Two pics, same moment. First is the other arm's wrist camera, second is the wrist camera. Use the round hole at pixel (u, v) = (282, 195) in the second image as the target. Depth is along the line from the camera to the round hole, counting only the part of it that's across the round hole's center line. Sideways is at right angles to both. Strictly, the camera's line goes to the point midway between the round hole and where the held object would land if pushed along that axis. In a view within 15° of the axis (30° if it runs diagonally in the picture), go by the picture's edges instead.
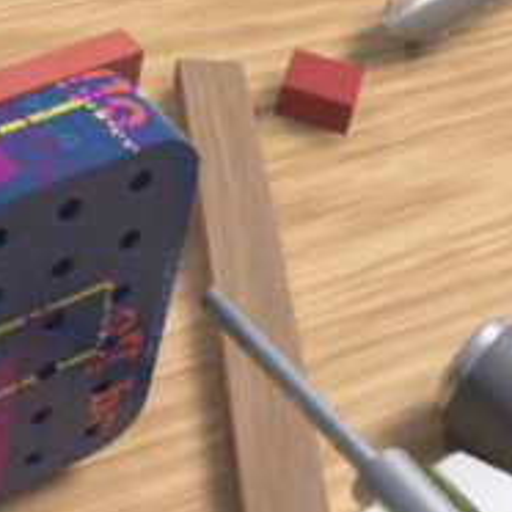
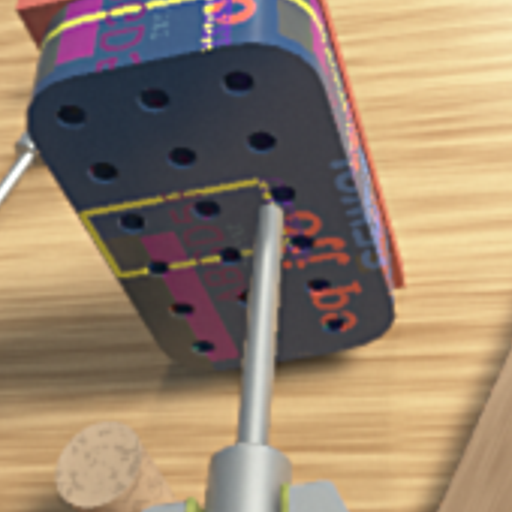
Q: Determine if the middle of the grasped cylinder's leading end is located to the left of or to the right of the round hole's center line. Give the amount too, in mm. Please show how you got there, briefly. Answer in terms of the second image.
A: Tip at [270, 214], round hole at [282, 195]
Gap along the axis ≈ 19.1 mm
Pushed straight in, it lands at [269, 127]
Its miss has a component of 12.3 px to the left
Scale that way ≈ 5.74 px/mm
Offset = 12.3 / 5.74 = 2.1 mm
So: 2.1 mm left
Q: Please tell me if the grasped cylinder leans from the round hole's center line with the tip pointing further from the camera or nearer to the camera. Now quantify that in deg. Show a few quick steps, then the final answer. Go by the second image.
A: If it were straight, the grasped cylinder would be seen about 50° from end-on
It's seen about 45° from end-on
Its rear end leans 50 - 45 = 5° nearer to the camera, so its tip points further from the camera
So: 5° further
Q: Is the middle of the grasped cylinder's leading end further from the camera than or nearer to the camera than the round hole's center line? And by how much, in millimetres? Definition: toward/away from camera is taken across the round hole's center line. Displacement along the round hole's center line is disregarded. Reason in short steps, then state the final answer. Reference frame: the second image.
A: The second image: tip at [270, 214], round hole at [282, 195]
The first image: tip at [208, 296], round hole at [120, 294]
Let g be the gap along the axis, d the offset away from the second image's camera, and s the offset to the right in the second image
s ≈ -2.1 mm
In the second image it looks 2.9 mm out along the axis: 0.75 g + 0.66 d = 2.9
In the first image it looks 11.1 mm across the axis (right is positive): -0.72 d + 0.7 s = 11.1
Solving: g = 19.2 mm, d = -17.5 mm
So: 17.5 mm nearer
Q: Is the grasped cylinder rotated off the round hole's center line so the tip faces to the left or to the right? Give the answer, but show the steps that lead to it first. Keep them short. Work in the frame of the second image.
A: Tip at [270, 214]
30 mm back along its center line: [257, 373]
If it were straight, that would be at [270, 384]
The difference has a component of 12.9 px to the left
At about 7.47 px/mm, that's 12.9 / 7.47 = 1.7 mm
Its rear end leans asin(1.7 / 30) = 3° that way, so its tip points to the right
So: Right
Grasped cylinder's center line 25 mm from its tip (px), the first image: [300, 392]
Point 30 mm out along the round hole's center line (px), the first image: [217, 410]
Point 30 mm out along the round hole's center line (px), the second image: [285, 337]
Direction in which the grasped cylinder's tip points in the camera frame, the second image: [0.01, -0.64, 0.77]
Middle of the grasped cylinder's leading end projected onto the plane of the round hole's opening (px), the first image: [143, 224]
